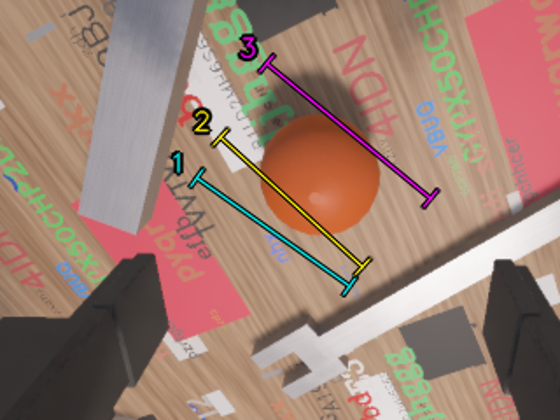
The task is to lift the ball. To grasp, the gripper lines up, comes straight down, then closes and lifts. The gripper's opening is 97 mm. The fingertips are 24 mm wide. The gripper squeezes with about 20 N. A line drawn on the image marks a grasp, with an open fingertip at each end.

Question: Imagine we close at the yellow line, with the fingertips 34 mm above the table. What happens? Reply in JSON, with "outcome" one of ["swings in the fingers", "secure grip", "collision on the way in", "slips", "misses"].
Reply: {"outcome": "secure grip"}
